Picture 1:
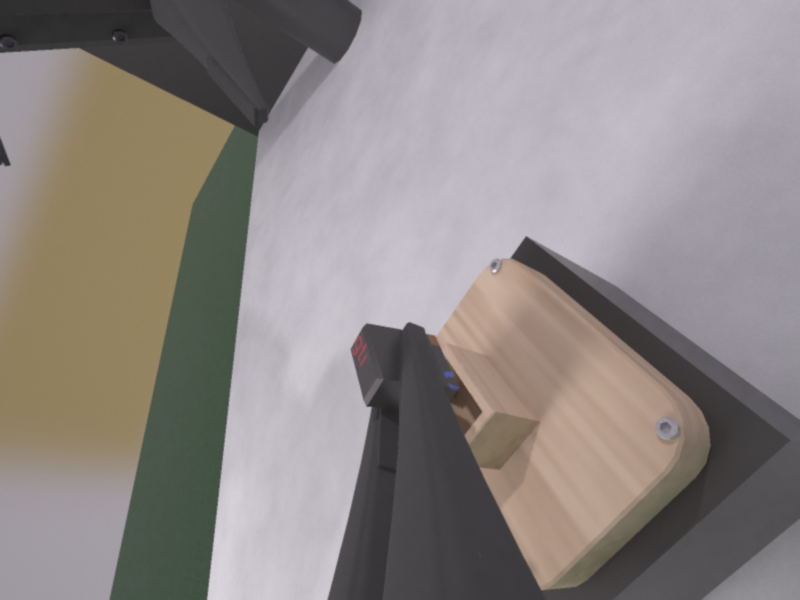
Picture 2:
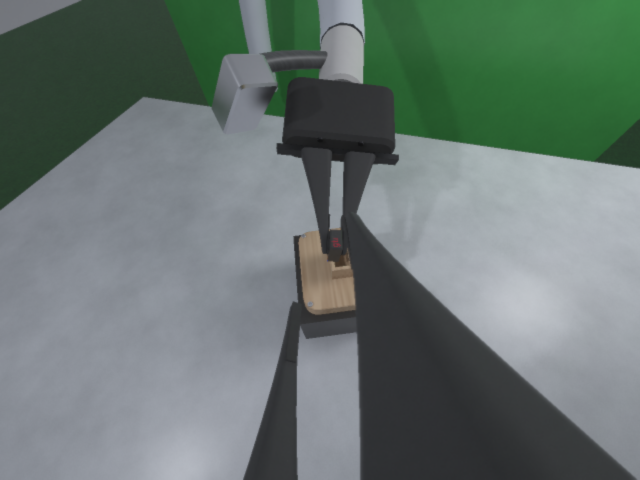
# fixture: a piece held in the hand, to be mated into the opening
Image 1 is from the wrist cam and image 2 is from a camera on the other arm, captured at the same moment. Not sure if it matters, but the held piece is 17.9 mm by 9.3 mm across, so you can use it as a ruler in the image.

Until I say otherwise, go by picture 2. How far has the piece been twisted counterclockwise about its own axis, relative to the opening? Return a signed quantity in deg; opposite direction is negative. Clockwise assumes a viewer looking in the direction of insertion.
-8

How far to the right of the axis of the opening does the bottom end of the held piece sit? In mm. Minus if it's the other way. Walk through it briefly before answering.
Leading end at [332, 252], opening at [340, 255]
Gap along the axis ≈ 7.7 mm
Pushed straight in, it lands at [332, 257]
Its miss has a component of 7.8 px left
Scale that way ≈ 1.16 px/mm
Offset = 7.8 / 1.16 = 6.7 mm
Answer: -6.7

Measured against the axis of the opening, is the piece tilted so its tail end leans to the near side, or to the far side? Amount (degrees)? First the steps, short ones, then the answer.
If it were straight, the piece would be seen about 30° from end-on
It's seen about 30° from end-on
Its tail end leans 30 - 30 = 0°
Answer: 0°

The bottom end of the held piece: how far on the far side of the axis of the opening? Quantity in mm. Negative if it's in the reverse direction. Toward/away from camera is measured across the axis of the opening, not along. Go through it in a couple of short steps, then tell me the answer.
Picture 2: leading end at [332, 252], opening at [340, 255]
Picture 1: leading end at [440, 373], opening at [449, 399]
Let g be the gap along the axis, d the offset away from picture 2's camera, and s the offset to the right in picture 2
s ≈ -6.7 mm
In picture 2 it looks 2.0 mm out along the axis: 0.49 g + 0.87 d + 0.03 s = 2.0
In picture 1 it looks 3.4 mm out along the axis: 0.74 g - 0.48 d + 0.47 s = 3.4
Solving: g = 7.7 mm, d = -1.8 mm
Answer: -1.8

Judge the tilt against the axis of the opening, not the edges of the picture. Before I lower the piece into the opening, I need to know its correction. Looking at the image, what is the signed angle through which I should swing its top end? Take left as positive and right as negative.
8°

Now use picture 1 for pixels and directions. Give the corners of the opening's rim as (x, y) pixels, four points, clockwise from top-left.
[445, 358], [480, 411], [453, 445], [422, 390]

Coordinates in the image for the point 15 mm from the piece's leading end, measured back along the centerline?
[389, 366]

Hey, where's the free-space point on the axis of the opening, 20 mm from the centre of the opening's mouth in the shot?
[389, 386]

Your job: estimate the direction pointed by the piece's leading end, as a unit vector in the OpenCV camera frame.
[0.86, 0.18, 0.47]

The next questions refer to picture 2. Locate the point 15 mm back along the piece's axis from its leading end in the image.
[335, 243]

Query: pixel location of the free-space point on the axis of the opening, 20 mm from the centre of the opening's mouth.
[340, 243]

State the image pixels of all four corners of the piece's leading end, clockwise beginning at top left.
[328, 244], [336, 244], [336, 261], [327, 260]

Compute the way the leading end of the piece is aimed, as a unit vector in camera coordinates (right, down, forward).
[-0.09, 0.53, 0.85]

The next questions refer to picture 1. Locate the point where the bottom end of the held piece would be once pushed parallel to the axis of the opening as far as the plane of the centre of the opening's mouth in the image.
[462, 378]
